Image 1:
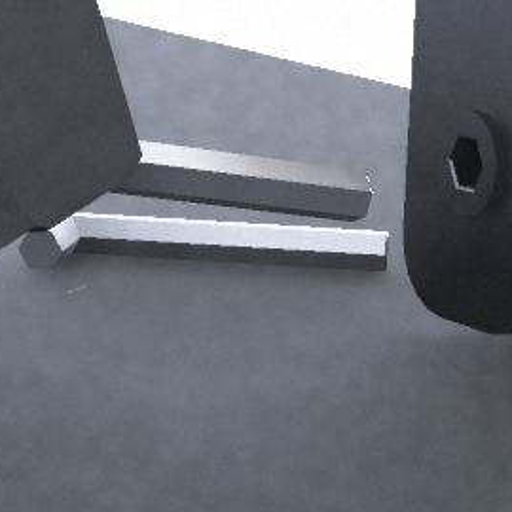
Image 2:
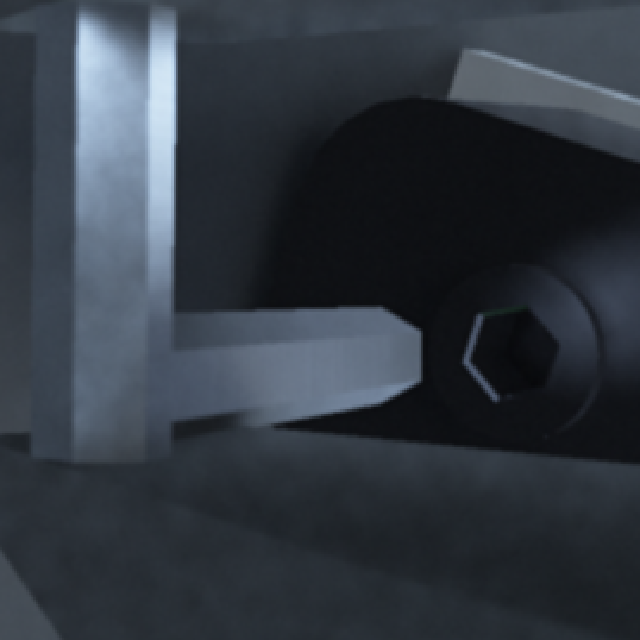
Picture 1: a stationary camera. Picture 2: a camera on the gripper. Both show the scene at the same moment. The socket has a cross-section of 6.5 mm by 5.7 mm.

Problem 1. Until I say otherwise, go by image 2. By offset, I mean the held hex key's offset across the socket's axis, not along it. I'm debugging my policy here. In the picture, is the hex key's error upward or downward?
Upward
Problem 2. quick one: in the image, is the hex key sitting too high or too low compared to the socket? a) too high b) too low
a
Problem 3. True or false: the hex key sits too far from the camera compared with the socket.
True
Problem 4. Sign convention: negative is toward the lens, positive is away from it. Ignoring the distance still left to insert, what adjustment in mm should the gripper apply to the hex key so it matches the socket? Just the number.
-3
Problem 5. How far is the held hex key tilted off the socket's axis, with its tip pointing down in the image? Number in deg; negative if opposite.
1
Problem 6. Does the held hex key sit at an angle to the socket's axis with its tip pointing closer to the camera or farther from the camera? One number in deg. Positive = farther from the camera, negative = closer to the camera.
9
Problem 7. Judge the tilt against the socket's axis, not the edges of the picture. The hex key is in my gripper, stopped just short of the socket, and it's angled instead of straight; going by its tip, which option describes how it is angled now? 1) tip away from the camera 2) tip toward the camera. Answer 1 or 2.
1
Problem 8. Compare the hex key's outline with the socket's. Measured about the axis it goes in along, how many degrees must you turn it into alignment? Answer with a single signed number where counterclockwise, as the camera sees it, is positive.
-19 degrees
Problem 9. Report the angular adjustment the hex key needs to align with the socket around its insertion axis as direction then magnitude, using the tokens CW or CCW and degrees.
CW 19
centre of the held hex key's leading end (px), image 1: (361, 197)
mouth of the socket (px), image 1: (465, 163)
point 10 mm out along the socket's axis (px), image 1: (393, 164)
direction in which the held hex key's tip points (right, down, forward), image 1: [0.86, 0.03, 0.51]
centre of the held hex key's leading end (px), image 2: (381, 355)
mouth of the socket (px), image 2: (511, 353)
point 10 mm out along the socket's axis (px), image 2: (457, 365)
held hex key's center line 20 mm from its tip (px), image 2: (286, 365)
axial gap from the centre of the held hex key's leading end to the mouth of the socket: 14 mm
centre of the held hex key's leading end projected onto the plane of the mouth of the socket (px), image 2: (464, 339)
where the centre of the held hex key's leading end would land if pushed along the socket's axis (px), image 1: (465, 194)
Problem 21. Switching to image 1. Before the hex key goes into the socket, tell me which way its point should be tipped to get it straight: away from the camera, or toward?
Away
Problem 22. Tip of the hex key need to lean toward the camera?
No
